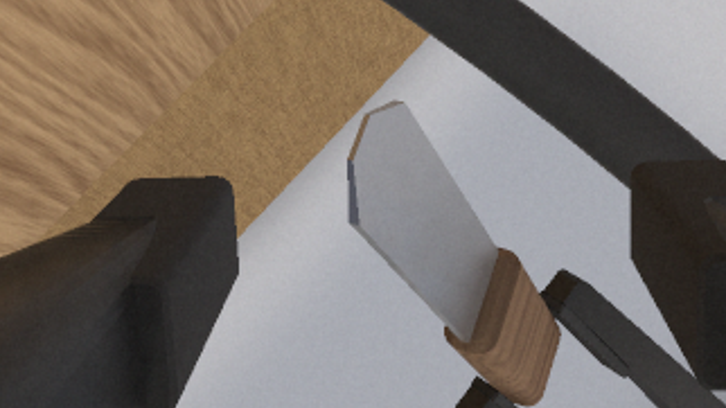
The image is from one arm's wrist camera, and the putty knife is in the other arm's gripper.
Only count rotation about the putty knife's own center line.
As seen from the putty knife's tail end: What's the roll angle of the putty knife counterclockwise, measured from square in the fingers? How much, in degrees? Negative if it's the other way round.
-20
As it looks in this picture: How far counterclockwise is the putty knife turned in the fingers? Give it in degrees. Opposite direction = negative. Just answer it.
+20
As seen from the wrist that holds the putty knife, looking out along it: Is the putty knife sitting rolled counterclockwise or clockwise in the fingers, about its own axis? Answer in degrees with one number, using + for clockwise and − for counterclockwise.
+20
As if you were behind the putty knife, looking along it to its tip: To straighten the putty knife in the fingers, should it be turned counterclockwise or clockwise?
Counterclockwise
